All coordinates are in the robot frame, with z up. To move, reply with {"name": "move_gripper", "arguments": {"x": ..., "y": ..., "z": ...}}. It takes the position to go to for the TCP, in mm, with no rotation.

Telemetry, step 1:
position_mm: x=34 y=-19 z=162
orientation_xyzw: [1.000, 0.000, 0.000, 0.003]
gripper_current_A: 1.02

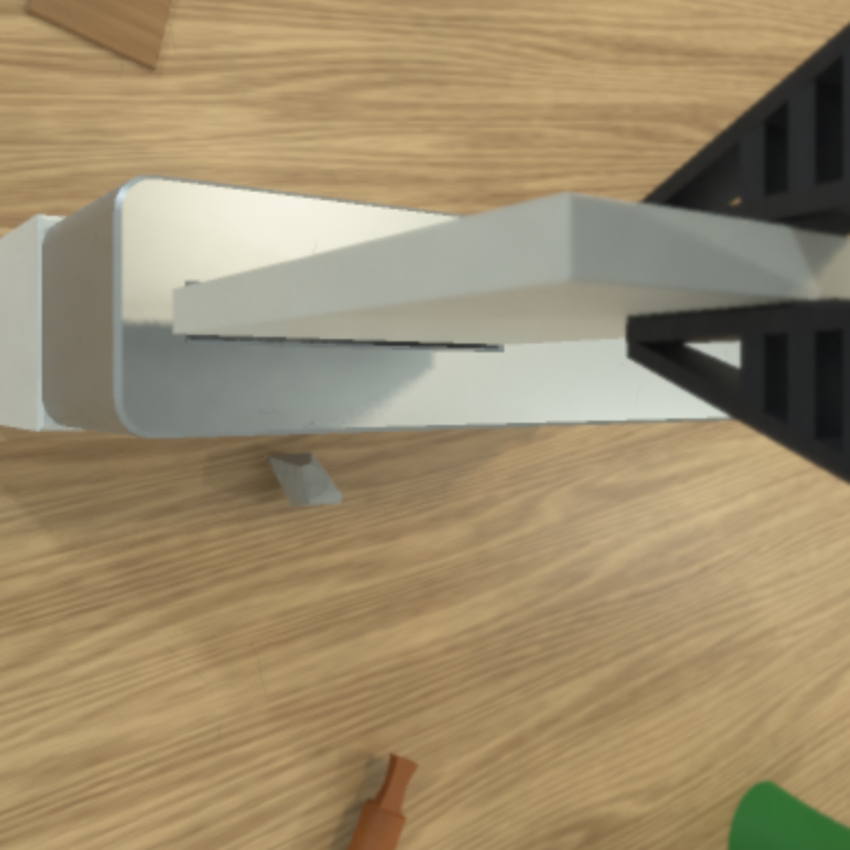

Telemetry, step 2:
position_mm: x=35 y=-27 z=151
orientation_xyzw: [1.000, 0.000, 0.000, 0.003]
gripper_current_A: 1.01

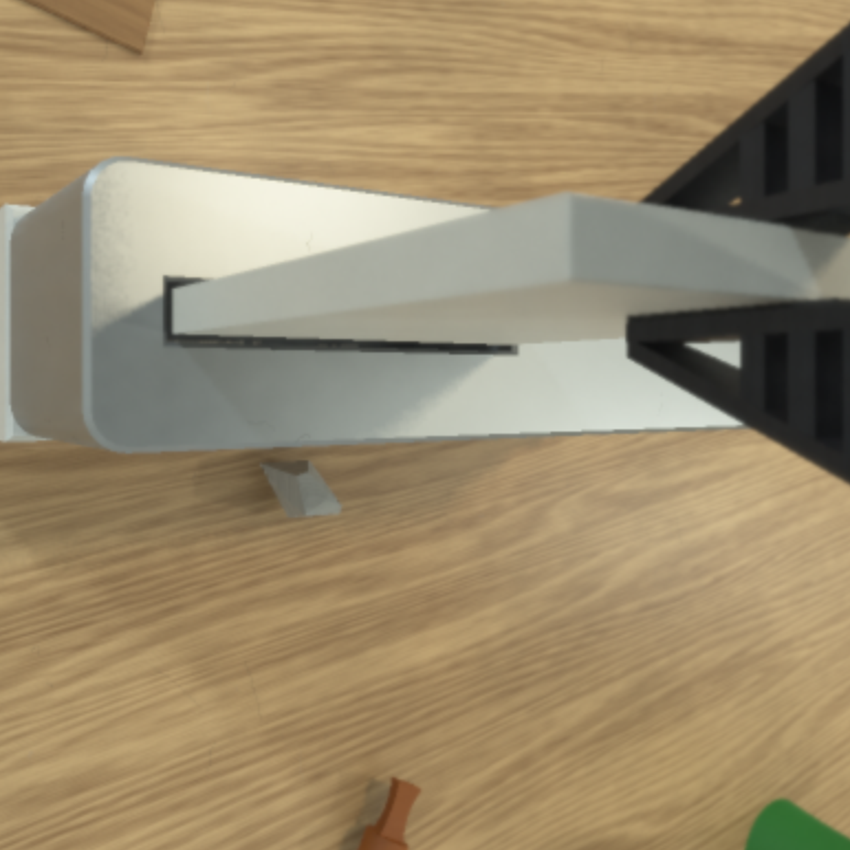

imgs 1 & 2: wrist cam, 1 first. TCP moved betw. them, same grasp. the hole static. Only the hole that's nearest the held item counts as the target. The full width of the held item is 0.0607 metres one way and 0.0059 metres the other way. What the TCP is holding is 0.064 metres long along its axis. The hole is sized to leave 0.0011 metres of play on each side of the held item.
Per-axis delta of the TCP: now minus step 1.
x=1 y=-8 z=-11

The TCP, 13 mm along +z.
{"name": "move_gripper", "arguments": {"x": 35, "y": -27, "z": 164}}
